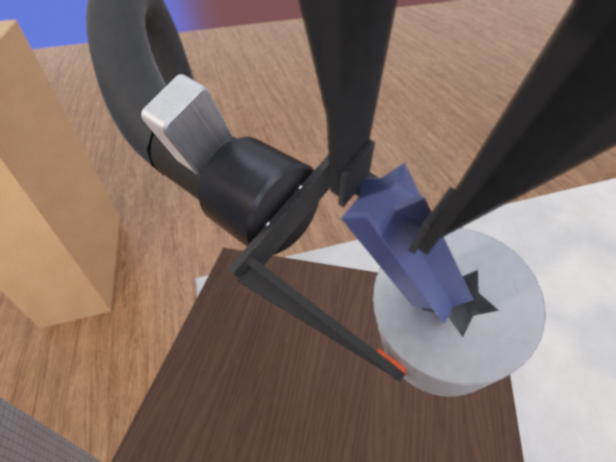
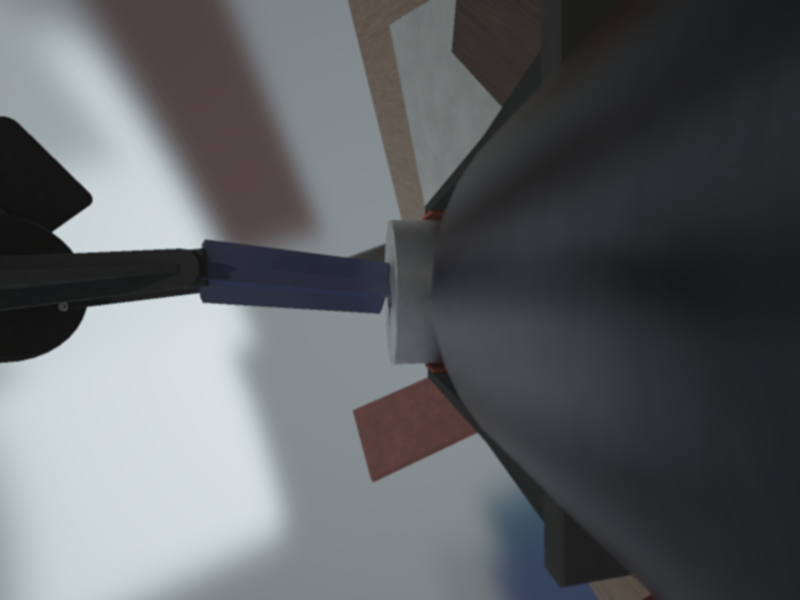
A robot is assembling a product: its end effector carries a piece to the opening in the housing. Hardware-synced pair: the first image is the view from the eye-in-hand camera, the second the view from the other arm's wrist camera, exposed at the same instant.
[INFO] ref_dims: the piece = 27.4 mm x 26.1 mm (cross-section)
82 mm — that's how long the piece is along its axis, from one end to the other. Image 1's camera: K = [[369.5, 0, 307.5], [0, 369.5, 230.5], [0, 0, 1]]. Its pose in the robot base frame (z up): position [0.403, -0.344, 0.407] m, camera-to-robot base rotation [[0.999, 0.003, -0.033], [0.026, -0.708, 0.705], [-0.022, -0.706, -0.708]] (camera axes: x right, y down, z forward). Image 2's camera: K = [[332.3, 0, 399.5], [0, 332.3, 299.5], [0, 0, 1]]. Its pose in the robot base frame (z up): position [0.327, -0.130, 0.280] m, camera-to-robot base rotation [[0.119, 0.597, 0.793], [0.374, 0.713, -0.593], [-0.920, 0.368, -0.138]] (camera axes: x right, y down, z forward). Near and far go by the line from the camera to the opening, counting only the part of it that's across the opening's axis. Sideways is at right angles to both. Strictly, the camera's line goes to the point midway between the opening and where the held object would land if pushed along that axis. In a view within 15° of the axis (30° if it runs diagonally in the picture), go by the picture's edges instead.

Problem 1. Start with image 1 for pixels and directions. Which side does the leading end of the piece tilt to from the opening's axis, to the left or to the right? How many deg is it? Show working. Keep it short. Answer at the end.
Leading end at (441, 295)
50 mm back along its center line: (410, 244)
If it were straight, that would be at (454, 252)
The difference has a component of 45.1 px to the left
At about 2.88 px/mm, that's 45.1 / 2.88 = 15.7 mm
Its rear end leans asin(15.7 / 50) = 18° that way, so its leading end points to the right
Answer: right, 18 degrees
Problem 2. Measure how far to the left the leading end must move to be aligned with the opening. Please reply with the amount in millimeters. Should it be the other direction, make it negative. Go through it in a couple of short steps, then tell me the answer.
Leading end at (441, 295), opening at (458, 298)
Gap along the axis ≈ 3.2 mm
Pushed straight in, it lands at (441, 297)
Its miss has a component of 16.5 px to the left
Scale that way ≈ 2.28 px/mm
Offset = 16.5 / 2.28 = 7.2 mm
Answer: -7.2
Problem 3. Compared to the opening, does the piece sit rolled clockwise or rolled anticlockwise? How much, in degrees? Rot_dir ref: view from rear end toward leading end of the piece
anticlockwise, 1 degree
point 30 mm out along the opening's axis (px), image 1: (467, 276)
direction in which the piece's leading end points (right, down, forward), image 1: [0.49, 0.50, 0.71]
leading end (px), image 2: (383, 286)
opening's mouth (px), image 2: (389, 294)
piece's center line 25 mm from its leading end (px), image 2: (336, 282)
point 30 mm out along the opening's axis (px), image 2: (333, 295)
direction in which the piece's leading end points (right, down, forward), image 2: [0.91, 0.07, 0.40]
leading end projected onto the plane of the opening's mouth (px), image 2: (390, 286)
